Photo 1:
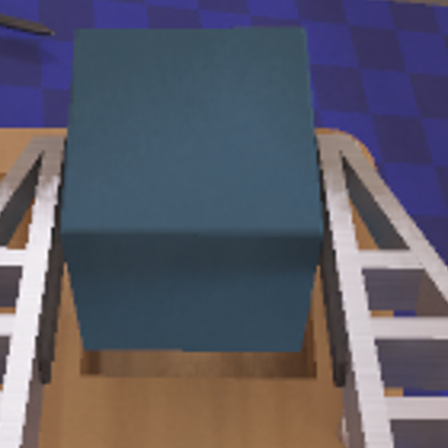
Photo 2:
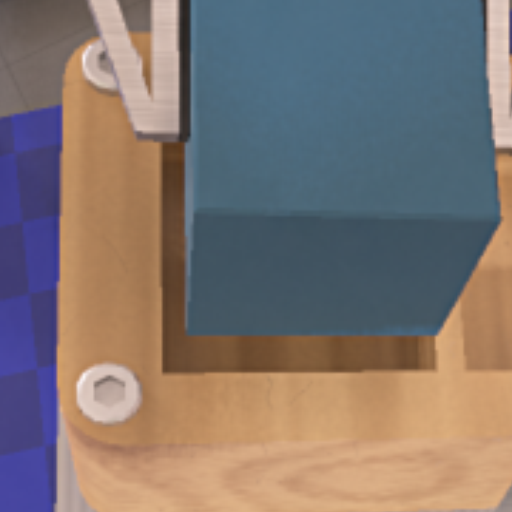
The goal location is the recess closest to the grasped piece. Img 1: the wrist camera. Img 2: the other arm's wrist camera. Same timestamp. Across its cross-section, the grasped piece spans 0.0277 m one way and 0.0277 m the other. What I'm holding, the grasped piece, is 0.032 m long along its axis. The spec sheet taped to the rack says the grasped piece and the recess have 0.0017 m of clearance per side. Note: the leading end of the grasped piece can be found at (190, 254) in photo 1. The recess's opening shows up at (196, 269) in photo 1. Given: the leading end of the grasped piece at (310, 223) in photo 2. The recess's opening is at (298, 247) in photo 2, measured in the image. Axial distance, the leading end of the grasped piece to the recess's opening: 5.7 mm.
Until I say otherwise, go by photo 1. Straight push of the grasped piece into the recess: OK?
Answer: Yes. It's lined up and straight, so push it straight in.
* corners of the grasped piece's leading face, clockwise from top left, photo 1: (96, 169), (284, 169), (296, 350), (87, 348)
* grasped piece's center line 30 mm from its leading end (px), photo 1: (190, 133)
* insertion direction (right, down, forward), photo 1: [0.05, 0.61, 0.79]
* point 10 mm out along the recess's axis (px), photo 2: (307, 212)
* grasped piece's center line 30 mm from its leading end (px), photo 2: (342, 92)
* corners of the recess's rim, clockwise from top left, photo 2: (160, 123), (420, 135), (437, 371), (161, 373)
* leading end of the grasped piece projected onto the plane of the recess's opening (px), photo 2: (305, 243)
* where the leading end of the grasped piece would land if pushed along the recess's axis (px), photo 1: (190, 273)
